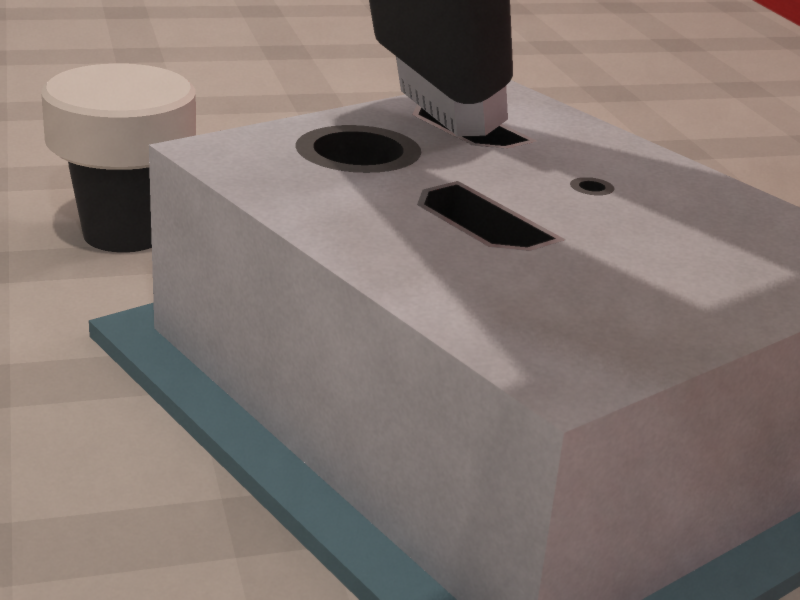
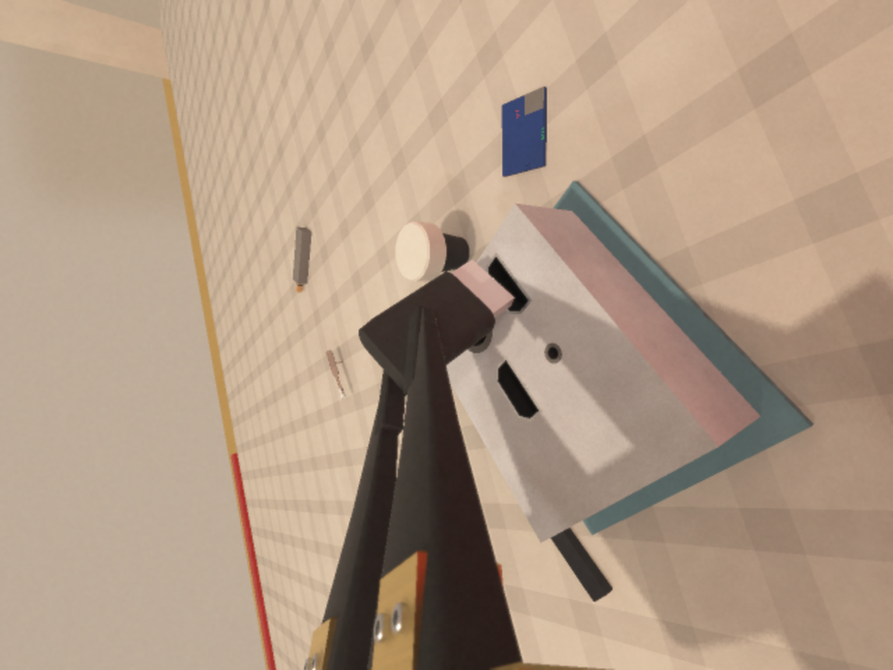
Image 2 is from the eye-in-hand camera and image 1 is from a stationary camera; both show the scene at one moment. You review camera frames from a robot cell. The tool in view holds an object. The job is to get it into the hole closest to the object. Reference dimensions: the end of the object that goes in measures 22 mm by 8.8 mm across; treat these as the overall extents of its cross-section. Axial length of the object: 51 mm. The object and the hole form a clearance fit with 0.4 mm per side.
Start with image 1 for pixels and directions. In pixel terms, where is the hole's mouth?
(466, 124)
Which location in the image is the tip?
(447, 101)
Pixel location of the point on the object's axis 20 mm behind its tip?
(438, 16)
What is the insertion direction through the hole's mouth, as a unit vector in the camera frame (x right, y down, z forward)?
[-0.07, 0.88, 0.48]
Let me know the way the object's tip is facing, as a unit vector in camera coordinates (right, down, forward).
[0.11, 0.57, 0.82]
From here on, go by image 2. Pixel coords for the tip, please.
(490, 285)
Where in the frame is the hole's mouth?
(505, 286)
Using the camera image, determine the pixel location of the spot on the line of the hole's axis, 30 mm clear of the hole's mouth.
(442, 289)
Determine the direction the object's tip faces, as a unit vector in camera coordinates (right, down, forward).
[0.74, -0.54, 0.40]
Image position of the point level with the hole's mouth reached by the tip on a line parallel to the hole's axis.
(497, 284)
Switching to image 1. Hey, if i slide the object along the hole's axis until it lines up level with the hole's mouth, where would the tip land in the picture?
(445, 120)
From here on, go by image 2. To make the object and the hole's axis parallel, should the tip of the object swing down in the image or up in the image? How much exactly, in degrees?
down, 27 degrees
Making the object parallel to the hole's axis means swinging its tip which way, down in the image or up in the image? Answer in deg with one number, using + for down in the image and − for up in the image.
+27
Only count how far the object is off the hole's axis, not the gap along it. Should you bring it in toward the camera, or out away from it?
In toward the camera
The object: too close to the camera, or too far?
Too far
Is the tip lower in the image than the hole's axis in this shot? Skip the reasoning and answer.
no
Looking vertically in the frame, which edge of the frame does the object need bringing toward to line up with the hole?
The bottom edge
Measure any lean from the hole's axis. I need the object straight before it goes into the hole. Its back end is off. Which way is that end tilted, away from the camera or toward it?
Away from the camera.
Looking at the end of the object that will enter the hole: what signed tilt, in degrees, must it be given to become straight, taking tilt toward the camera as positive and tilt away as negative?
-8°
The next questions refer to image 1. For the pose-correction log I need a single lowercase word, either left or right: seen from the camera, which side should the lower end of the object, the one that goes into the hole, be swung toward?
left
